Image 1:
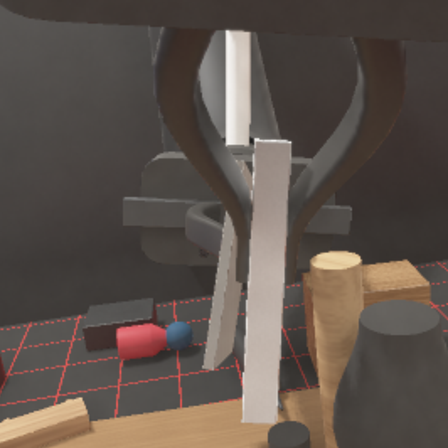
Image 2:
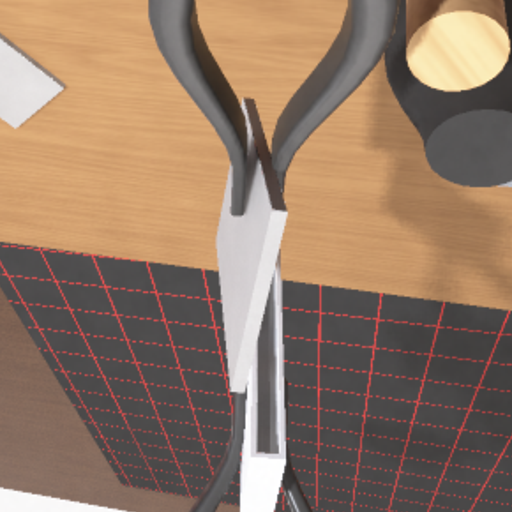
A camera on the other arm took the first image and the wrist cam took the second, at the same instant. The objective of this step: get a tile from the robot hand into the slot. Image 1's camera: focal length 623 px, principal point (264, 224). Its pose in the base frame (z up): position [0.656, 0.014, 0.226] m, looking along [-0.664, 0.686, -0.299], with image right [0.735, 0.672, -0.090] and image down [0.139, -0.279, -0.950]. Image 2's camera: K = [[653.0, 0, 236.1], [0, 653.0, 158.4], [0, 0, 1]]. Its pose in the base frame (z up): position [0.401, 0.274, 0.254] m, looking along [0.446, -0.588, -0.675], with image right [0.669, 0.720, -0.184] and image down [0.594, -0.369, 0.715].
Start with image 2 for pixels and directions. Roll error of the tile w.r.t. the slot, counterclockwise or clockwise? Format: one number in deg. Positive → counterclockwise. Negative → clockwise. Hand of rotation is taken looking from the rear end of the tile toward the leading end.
5

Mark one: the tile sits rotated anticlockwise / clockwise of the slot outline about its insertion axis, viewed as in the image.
anticlockwise

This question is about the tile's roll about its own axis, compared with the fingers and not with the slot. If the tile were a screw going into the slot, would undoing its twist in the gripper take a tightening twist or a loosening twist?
It would take a tightening twist of 6 degrees.

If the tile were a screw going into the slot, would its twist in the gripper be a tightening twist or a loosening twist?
It would be a loosening twist of 6 degrees.

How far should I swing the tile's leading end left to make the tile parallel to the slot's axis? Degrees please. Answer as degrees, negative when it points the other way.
-4

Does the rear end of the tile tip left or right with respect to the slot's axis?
Right

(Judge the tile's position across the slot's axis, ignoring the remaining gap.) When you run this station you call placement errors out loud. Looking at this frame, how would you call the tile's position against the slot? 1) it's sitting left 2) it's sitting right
1

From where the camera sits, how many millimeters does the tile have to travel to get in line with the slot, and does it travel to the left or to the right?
13.1 mm, to the right

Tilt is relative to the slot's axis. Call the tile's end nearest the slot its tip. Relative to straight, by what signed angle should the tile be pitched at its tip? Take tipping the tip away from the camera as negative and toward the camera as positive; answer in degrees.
-14°

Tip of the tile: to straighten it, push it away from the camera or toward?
Away

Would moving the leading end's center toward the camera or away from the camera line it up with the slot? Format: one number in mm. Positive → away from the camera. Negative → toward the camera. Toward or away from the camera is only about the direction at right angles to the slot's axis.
-2.4

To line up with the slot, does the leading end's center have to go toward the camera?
Yes

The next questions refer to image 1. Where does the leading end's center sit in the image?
(223, 263)

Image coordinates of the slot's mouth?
(263, 260)

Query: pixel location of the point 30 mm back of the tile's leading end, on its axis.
(233, 265)

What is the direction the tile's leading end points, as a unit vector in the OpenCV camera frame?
[-0.06, -0.09, -0.99]

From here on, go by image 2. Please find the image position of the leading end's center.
(227, 304)

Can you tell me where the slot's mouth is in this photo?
(267, 337)

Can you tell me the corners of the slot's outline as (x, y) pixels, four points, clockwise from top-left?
(258, 250), (275, 252), (279, 452), (257, 451)

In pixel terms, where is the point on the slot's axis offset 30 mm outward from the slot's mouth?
(278, 269)

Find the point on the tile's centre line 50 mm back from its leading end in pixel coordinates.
(259, 153)

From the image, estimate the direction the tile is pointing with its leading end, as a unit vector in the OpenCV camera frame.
[-0.17, 0.89, 0.42]

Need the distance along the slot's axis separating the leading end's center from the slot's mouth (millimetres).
9.4 mm

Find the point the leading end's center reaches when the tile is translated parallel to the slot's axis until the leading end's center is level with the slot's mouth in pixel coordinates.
(225, 324)

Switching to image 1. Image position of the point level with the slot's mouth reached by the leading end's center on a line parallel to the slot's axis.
(222, 269)

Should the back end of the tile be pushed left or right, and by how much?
Left, 5°
